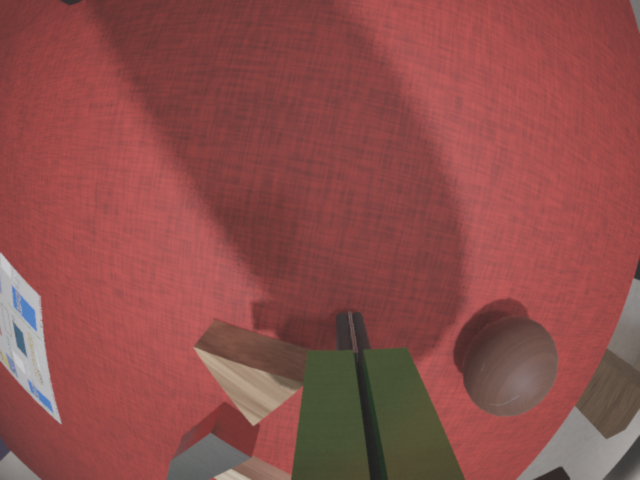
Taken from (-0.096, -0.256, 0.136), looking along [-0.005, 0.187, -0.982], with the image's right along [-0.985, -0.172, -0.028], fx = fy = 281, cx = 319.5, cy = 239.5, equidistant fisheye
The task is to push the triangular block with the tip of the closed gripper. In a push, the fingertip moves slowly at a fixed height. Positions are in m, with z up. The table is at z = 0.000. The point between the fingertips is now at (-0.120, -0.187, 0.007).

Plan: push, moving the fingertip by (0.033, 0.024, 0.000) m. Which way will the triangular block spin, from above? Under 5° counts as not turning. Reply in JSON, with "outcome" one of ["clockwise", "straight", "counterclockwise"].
{"outcome": "clockwise"}
